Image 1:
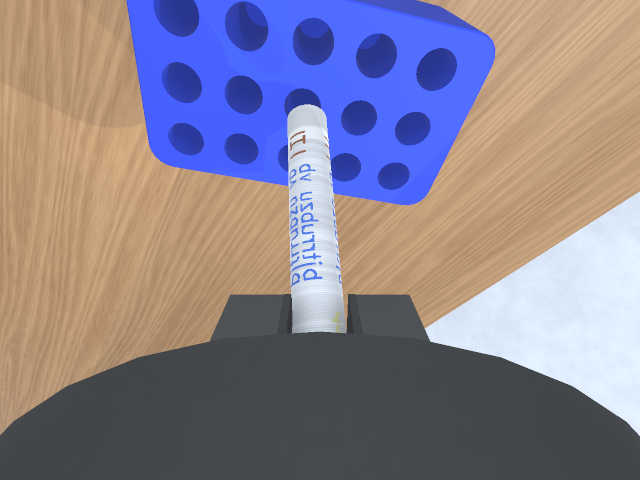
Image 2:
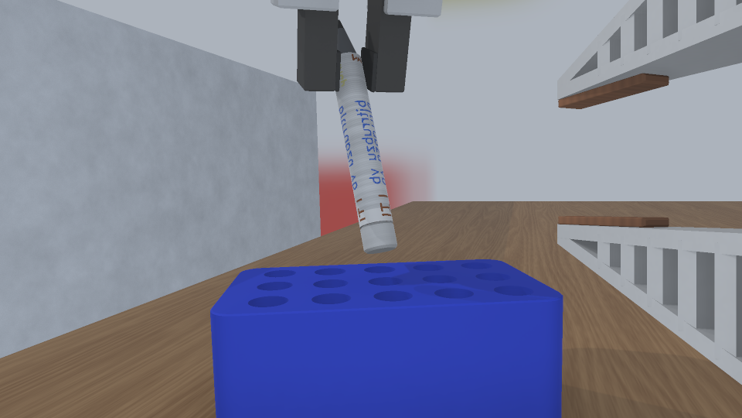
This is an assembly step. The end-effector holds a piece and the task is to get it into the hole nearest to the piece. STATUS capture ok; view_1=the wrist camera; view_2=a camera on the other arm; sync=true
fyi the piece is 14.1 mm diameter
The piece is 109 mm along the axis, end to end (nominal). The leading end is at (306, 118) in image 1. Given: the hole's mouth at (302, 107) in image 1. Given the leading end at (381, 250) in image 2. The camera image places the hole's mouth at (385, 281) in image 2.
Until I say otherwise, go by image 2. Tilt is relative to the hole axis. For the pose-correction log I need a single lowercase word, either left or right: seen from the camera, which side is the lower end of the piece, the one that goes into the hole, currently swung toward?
right
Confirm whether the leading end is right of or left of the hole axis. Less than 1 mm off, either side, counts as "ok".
Left
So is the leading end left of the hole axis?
Yes
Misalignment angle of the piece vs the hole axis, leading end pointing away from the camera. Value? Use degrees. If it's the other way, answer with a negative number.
-18.5
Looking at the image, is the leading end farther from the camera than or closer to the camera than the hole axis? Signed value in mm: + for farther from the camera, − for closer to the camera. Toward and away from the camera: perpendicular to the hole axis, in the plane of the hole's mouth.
-1.7
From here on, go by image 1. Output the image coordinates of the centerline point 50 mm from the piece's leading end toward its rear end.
(313, 240)
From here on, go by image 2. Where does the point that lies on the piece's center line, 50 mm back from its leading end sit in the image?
(360, 138)
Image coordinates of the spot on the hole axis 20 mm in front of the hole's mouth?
(384, 234)
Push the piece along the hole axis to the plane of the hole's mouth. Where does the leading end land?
(381, 282)
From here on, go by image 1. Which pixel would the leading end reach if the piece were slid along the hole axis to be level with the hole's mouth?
(307, 104)
